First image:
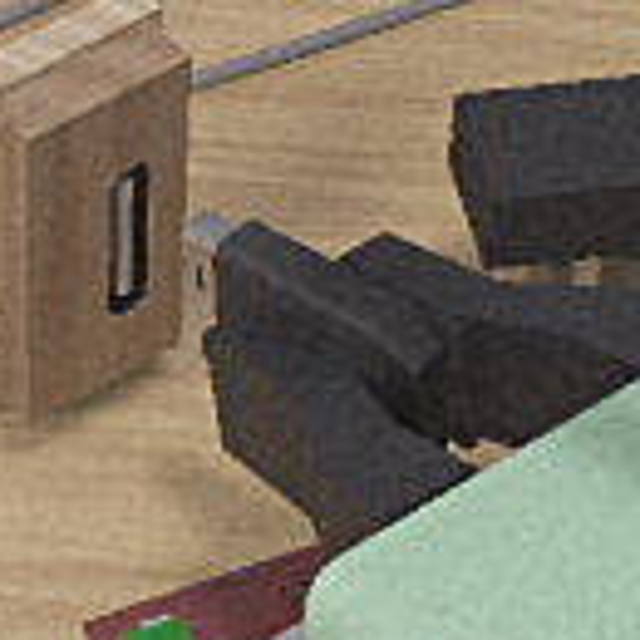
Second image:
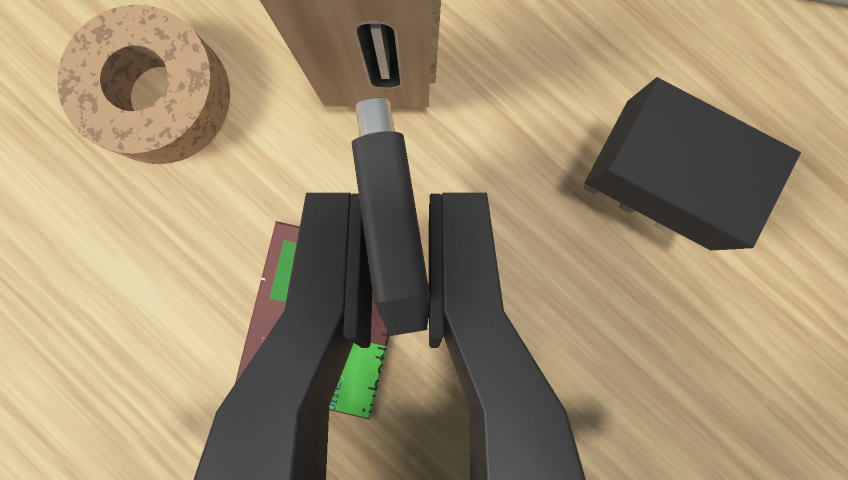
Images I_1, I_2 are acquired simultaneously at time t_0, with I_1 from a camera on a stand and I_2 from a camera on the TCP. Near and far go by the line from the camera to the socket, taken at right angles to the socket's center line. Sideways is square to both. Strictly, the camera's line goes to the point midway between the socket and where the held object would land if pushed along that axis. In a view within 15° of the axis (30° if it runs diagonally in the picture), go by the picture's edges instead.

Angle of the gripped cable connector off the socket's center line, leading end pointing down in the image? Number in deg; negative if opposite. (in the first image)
11
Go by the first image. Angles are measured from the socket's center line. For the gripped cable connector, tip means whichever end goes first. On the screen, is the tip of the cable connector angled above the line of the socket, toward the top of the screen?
No
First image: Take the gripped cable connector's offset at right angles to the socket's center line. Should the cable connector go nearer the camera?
No
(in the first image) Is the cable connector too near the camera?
Yes
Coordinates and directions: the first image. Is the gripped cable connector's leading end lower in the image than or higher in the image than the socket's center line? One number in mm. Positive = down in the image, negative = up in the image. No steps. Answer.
-2
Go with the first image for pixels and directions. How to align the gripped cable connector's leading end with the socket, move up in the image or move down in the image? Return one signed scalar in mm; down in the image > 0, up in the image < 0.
2
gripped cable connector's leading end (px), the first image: [200, 291]
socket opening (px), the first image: [128, 241]
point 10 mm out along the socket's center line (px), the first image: [170, 277]
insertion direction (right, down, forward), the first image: [-0.54, -0.55, 0.64]
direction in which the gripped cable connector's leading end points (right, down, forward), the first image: [-0.66, -0.40, 0.64]
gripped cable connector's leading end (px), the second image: [379, 130]
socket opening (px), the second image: [381, 60]
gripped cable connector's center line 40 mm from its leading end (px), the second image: [407, 314]
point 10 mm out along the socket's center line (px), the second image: [380, 103]
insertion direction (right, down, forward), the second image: [0.00, -1.00, 0.06]
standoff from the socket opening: 17 mm
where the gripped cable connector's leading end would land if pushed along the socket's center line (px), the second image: [379, 54]
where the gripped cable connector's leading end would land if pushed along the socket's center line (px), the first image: [129, 228]
